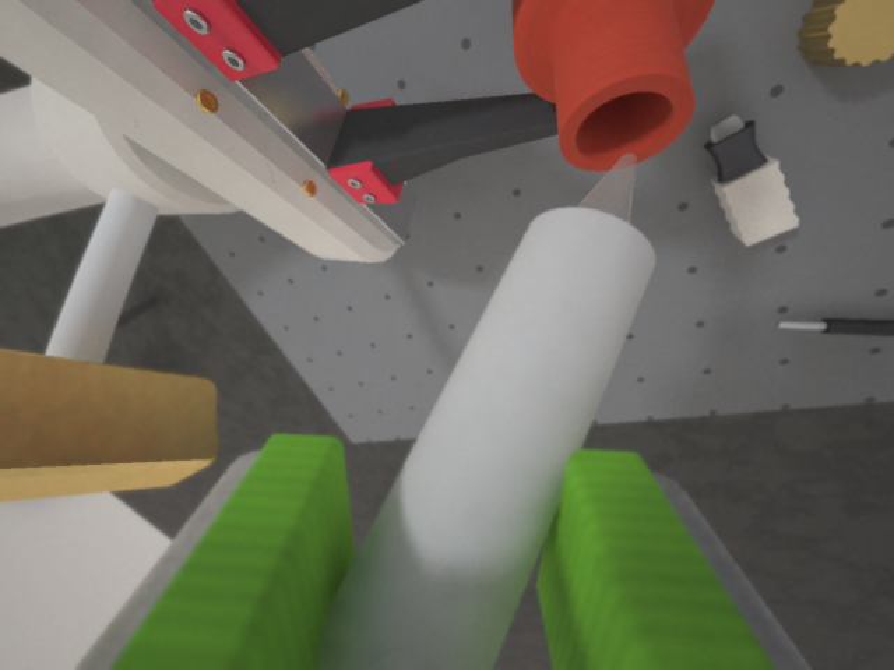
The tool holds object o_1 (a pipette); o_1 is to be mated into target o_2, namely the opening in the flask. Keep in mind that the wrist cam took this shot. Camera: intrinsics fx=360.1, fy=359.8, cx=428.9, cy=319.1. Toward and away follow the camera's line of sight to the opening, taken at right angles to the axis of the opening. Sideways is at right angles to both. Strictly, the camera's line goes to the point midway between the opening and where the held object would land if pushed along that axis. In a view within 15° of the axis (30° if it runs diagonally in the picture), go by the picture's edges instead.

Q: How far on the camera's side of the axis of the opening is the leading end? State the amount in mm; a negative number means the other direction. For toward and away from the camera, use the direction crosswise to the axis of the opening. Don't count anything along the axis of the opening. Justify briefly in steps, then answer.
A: Leading end at (629, 158), opening at (621, 130)
Gap along the axis ≈ 0.6 mm
Pushed straight in, it lands at (628, 155)
Its miss has a component of 26.4 px farther from the camera
Scale that way ≈ 4.13 px/mm
Offset = 26.4 / 4.13 = 6.4 mm
Answer: -6.4

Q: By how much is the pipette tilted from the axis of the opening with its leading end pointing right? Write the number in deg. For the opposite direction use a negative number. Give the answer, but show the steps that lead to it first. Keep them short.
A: Leading end at (629, 158)
50 mm back along its center line: (503, 428)
If it were straight, that would be at (675, 477)
The difference has a component of 154.2 px left
At about 8.15 px/mm, that's 154.2 / 8.15 = 18.9 mm
Its rear end leans asin(18.9 / 50) = 22° that way, so its leading end points right
Answer: 22

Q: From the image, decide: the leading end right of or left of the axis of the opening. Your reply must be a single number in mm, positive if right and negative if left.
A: 0.4

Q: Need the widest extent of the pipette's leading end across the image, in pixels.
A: 14 px

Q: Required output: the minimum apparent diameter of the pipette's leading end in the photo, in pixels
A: 10 px

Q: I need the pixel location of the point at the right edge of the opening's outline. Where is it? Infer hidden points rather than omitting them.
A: (673, 112)

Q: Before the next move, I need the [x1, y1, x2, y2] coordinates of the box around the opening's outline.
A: [575, 91, 673, 161]

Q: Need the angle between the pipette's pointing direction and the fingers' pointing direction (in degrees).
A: 54°

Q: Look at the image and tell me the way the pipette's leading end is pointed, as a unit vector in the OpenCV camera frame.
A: [0.48, -0.84, 0.25]

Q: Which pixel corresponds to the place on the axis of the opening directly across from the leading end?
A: (622, 133)

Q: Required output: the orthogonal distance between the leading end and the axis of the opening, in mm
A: 6.4 mm

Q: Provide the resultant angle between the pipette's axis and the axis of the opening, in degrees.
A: 26°
